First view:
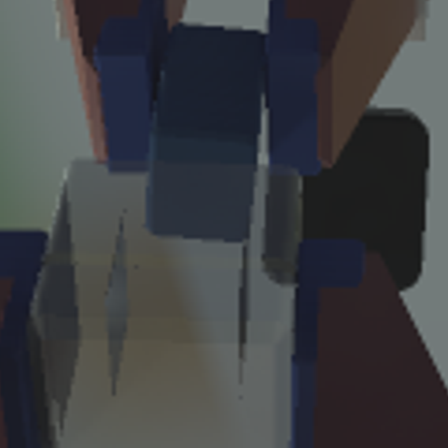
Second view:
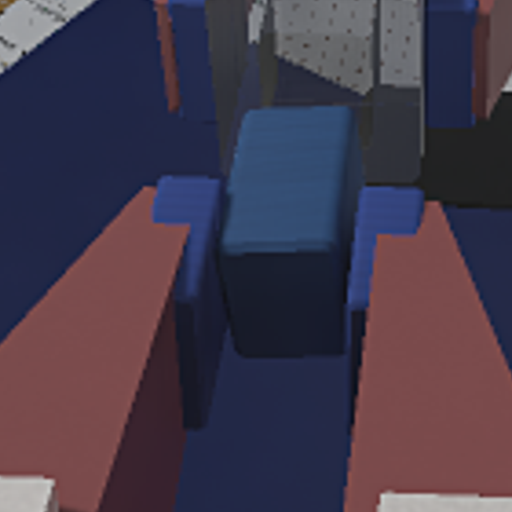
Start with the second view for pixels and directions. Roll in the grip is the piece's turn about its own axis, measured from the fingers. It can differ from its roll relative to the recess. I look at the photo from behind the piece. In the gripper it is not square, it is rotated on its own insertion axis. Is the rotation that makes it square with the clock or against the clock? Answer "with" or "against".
with

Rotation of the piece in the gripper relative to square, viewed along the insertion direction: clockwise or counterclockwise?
Counterclockwise

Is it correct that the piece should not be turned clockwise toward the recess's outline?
No
